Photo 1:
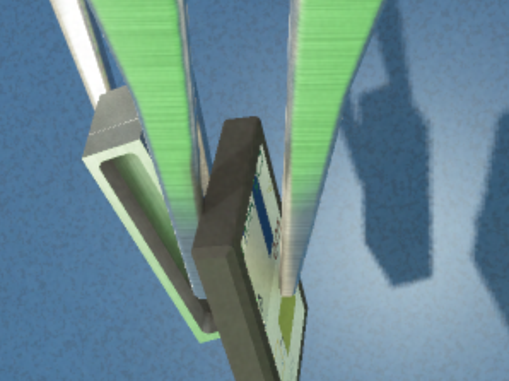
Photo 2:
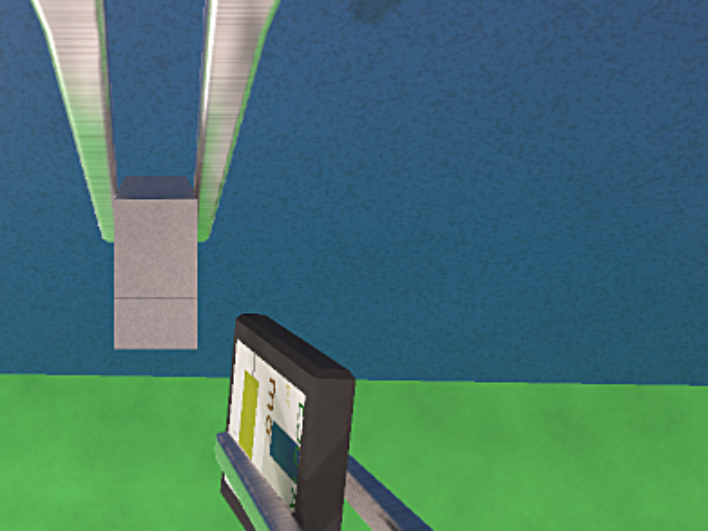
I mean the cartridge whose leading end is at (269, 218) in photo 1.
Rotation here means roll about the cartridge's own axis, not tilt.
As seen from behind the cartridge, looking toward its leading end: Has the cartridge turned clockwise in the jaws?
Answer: no
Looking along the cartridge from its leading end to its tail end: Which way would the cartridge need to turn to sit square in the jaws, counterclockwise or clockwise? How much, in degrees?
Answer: counterclockwise, 12°
